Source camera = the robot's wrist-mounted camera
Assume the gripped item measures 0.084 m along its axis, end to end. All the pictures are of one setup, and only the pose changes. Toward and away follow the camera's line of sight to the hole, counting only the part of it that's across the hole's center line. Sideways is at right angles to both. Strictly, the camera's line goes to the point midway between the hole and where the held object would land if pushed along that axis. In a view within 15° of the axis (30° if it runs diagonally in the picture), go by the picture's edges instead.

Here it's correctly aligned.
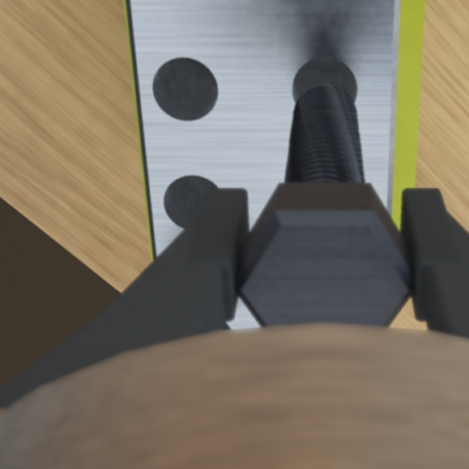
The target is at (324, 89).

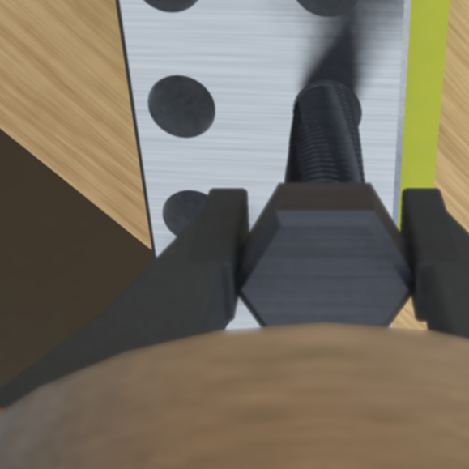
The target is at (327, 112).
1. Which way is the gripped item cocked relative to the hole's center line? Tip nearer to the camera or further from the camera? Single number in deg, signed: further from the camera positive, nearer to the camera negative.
8
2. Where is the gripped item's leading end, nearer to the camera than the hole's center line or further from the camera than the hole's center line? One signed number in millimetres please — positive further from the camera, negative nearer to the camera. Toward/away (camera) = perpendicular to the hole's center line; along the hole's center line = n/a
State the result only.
-2
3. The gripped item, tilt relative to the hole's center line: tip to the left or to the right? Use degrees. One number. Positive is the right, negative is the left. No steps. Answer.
-3
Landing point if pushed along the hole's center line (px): (326, 104)
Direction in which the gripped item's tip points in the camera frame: [0.00, -0.44, 0.90]

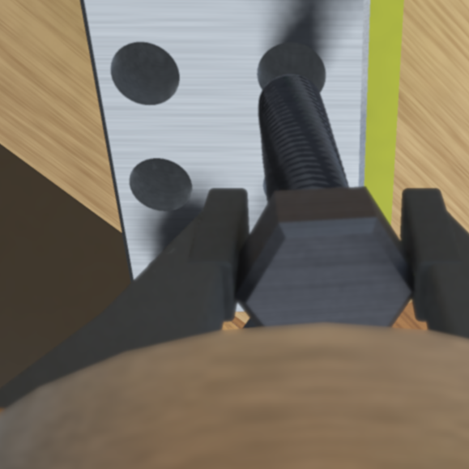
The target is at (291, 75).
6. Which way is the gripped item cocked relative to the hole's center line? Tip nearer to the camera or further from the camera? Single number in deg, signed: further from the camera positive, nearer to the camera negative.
7
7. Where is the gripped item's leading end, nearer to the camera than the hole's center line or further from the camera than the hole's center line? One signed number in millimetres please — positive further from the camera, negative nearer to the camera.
2
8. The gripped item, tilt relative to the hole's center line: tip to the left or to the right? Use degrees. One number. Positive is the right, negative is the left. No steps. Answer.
-6
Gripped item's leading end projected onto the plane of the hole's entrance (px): (292, 81)
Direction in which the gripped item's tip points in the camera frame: [-0.11, -0.48, 0.87]

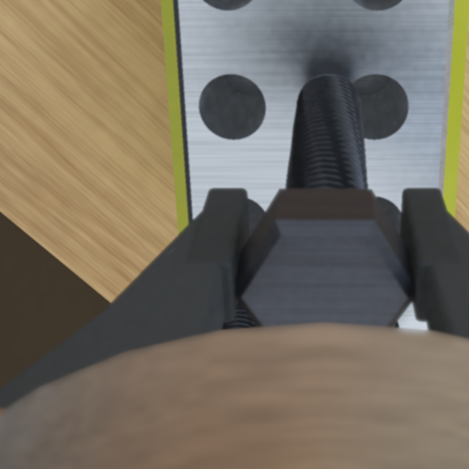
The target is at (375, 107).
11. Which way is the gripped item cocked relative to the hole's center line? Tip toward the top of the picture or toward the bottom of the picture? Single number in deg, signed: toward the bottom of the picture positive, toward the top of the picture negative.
-6
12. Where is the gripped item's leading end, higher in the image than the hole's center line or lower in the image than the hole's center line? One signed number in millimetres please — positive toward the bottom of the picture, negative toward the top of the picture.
-4
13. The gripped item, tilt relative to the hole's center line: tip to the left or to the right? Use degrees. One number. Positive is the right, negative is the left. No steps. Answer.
1
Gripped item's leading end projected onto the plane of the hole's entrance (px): (328, 90)
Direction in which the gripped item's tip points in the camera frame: [0.01, -0.48, 0.88]

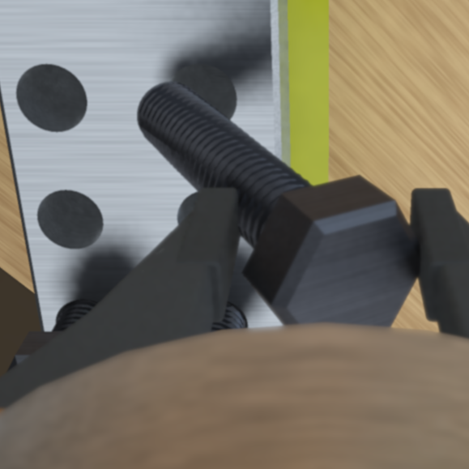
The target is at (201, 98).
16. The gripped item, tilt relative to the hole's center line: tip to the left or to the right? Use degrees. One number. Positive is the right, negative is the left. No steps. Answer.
-27
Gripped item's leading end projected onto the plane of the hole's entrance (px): (176, 97)
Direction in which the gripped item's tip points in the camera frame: [-0.50, -0.43, 0.76]

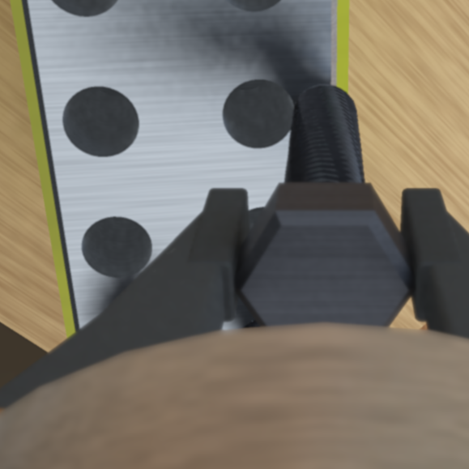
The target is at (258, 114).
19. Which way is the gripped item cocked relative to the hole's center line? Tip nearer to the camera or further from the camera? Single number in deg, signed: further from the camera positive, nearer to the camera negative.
3
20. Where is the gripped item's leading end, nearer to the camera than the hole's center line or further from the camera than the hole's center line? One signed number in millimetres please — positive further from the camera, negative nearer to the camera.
6
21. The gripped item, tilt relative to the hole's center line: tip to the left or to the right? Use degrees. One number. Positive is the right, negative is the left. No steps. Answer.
8
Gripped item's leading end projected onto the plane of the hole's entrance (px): (324, 112)
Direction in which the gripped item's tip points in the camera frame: [0.00, -0.44, 0.90]

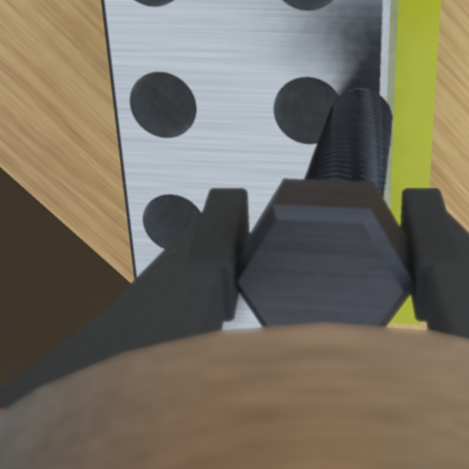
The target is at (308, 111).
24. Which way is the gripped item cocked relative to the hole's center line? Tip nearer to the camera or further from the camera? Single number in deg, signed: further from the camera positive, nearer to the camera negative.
1
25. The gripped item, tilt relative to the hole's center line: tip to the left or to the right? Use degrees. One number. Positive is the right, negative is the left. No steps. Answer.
0
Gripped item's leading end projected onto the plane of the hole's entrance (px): (361, 114)
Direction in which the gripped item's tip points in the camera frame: [0.11, -0.42, 0.90]
